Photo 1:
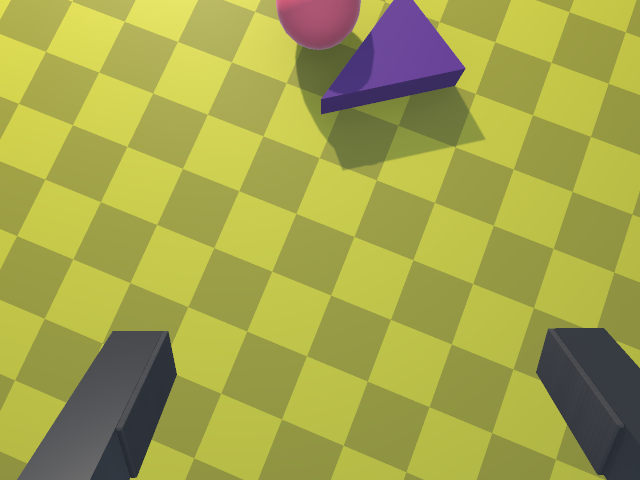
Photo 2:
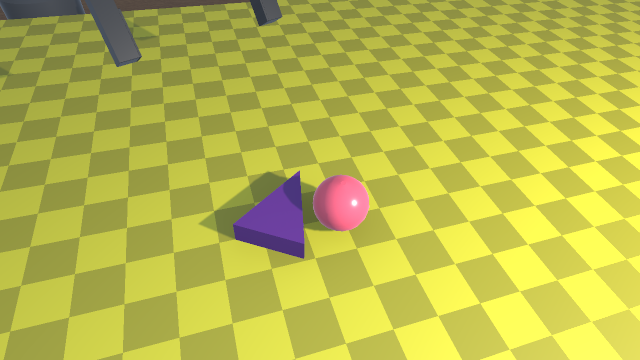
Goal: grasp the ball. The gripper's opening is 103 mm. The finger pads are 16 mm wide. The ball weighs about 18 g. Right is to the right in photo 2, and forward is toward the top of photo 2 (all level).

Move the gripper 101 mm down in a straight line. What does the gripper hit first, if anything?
The table
